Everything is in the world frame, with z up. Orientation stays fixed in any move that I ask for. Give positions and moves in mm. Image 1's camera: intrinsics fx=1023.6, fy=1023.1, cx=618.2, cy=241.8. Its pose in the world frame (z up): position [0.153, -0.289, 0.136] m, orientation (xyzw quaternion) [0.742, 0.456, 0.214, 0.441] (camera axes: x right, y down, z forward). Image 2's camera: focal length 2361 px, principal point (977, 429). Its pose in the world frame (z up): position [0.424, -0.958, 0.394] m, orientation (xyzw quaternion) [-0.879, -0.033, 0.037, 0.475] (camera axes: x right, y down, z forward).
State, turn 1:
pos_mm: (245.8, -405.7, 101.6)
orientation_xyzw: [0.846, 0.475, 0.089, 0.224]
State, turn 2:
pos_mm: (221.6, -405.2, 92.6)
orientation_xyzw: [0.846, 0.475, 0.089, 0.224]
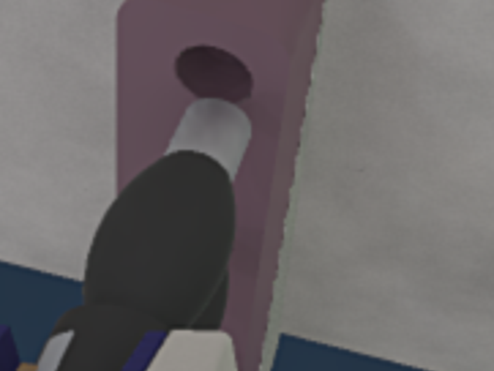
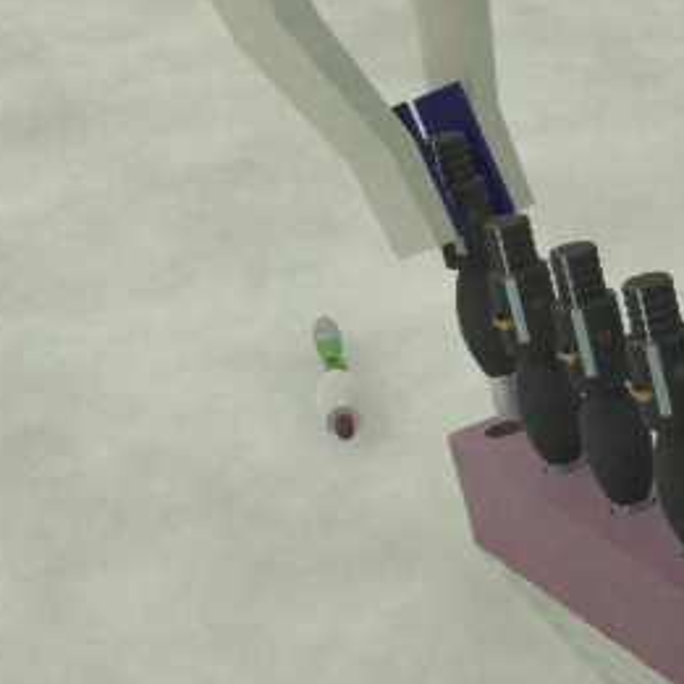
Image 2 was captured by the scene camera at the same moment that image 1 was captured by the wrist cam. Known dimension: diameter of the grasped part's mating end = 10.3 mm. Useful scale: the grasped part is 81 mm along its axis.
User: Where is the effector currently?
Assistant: (221.6, -405.2, 92.6)
